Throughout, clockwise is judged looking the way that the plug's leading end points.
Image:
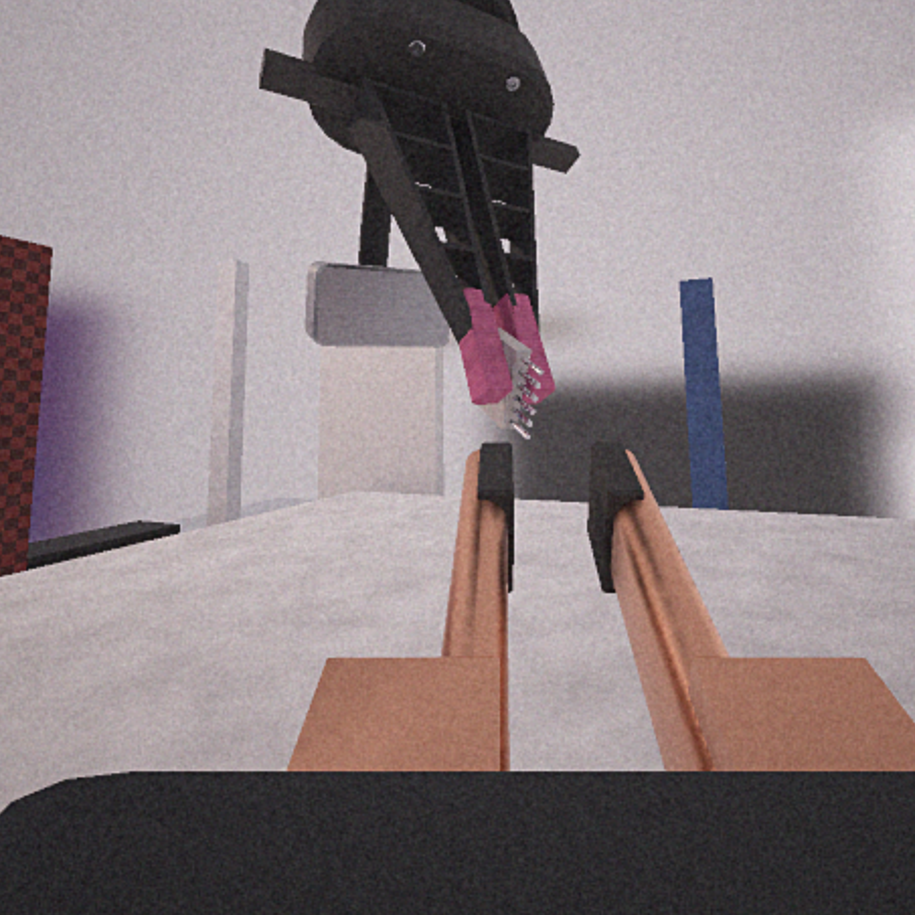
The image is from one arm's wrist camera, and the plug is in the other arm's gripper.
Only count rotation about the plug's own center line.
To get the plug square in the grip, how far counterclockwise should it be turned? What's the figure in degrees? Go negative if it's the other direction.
5
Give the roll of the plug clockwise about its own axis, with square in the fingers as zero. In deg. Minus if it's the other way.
5
